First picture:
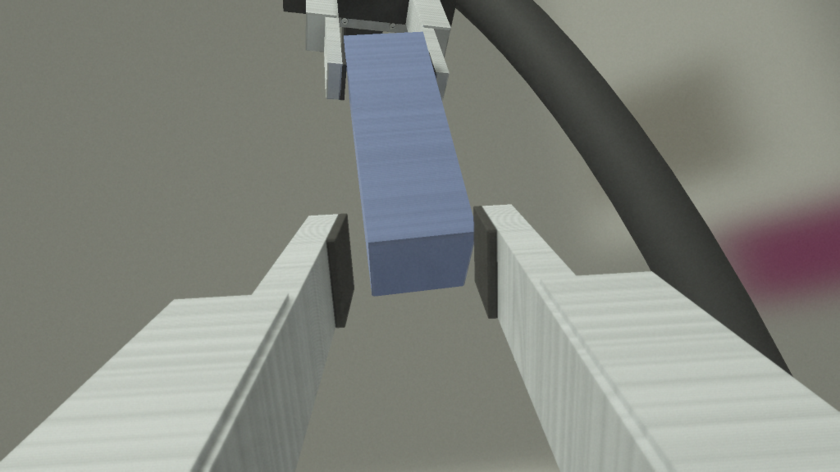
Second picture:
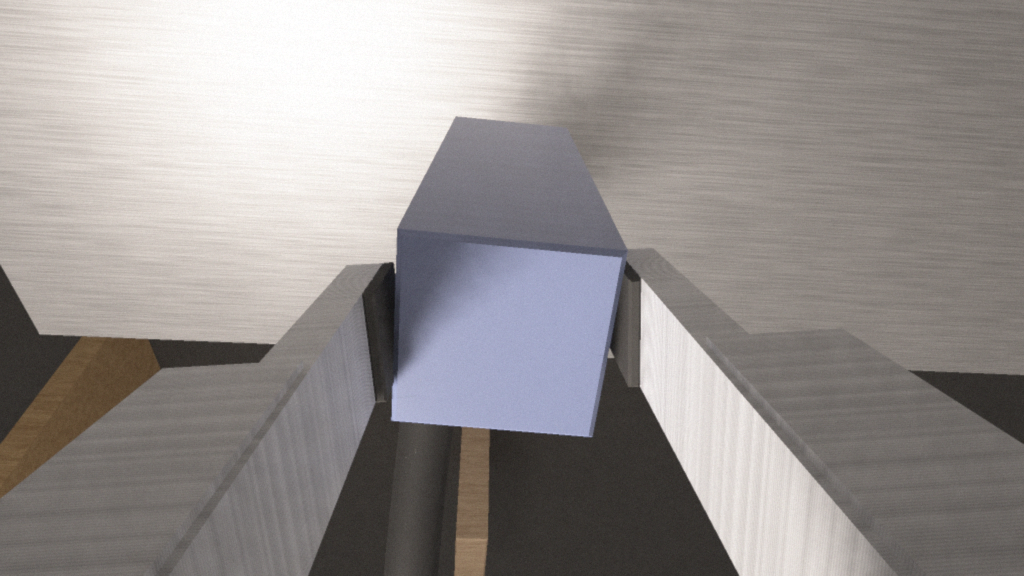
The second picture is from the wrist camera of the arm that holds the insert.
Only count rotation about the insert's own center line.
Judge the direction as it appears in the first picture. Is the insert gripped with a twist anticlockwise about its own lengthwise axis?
Yes
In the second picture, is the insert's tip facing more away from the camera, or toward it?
Away
